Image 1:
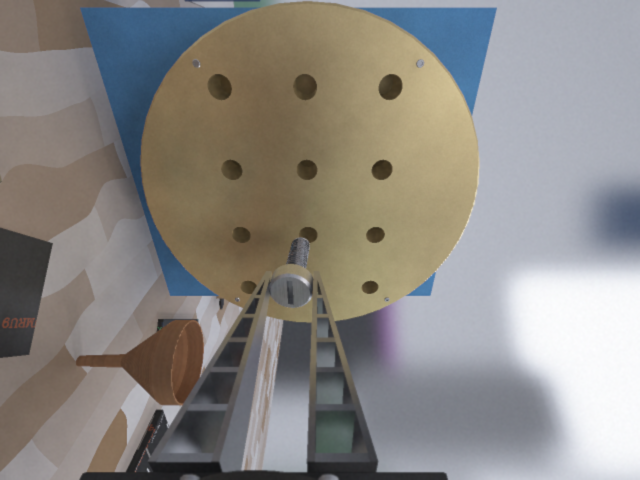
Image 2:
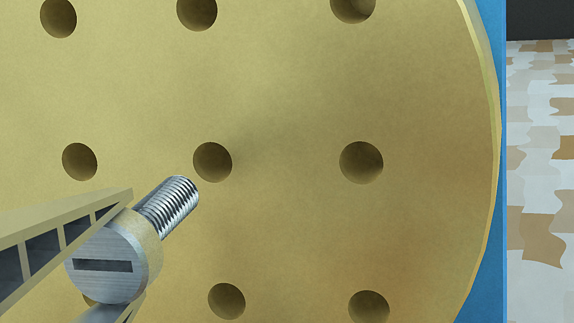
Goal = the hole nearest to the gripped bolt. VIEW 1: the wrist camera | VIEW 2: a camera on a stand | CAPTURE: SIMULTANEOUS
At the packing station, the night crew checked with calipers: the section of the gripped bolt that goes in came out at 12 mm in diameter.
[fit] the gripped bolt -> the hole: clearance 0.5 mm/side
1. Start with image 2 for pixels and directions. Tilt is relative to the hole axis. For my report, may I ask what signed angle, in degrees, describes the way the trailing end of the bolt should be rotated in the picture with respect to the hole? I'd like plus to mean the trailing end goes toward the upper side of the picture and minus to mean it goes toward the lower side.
+4°
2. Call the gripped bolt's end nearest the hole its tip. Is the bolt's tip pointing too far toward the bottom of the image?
No
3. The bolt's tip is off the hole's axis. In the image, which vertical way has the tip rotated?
Up
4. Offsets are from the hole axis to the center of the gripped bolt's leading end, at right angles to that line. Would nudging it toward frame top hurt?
No
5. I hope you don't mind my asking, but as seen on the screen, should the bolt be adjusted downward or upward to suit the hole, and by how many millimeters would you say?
Upward, 4 mm
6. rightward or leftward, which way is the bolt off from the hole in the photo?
leftward
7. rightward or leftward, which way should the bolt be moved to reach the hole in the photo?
rightward
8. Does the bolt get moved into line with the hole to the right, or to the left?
right
